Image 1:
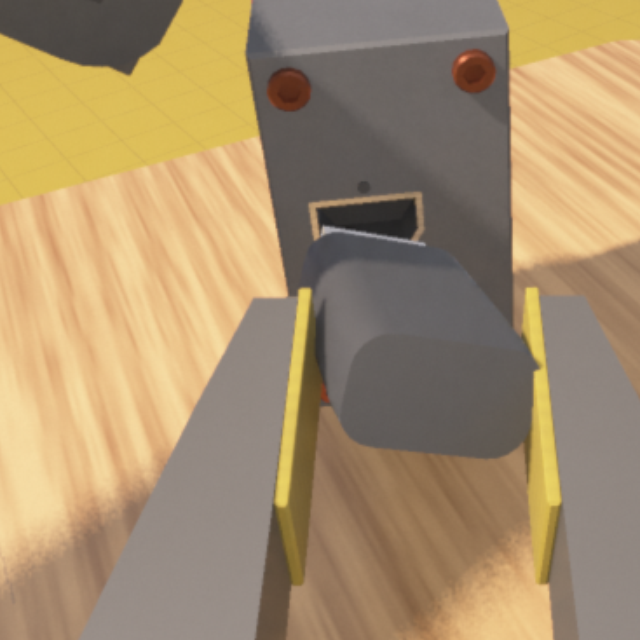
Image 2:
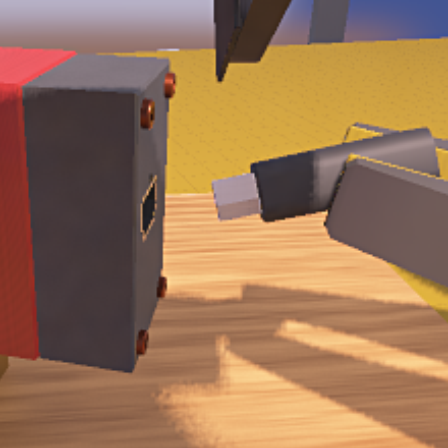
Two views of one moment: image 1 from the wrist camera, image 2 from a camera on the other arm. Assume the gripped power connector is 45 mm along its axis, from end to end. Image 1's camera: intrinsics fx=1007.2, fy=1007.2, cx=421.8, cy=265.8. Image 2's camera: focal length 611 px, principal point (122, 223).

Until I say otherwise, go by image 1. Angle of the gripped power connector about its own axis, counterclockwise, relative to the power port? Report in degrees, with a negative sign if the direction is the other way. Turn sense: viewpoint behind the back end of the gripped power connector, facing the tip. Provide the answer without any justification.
-20
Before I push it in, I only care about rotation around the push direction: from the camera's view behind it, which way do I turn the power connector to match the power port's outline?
Counterclockwise
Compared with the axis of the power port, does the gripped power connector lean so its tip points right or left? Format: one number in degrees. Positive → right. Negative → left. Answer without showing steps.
-9
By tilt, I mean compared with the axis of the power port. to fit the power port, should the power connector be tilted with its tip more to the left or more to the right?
right
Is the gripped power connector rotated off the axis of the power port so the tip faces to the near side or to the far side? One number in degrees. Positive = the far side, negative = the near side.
16
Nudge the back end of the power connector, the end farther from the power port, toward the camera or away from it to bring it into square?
Away from it
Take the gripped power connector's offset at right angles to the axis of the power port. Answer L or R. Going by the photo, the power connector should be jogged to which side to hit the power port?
R
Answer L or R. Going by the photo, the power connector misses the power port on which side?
L
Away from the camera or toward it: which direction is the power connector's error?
Toward the camera.
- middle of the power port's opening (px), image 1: (368, 228)
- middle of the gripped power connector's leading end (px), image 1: (367, 263)
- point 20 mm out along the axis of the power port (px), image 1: (375, 303)
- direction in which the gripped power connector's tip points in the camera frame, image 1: [-0.23, -0.32, 0.92]
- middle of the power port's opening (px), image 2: (149, 208)
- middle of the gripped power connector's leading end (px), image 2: (215, 200)
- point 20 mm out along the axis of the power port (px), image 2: (234, 217)
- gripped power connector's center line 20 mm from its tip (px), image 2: (304, 182)
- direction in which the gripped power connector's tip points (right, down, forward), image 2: [-0.96, 0.20, 0.18]
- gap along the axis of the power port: 15.5 mm
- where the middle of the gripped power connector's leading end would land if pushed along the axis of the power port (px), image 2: (149, 194)
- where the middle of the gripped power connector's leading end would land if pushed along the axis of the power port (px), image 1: (362, 207)
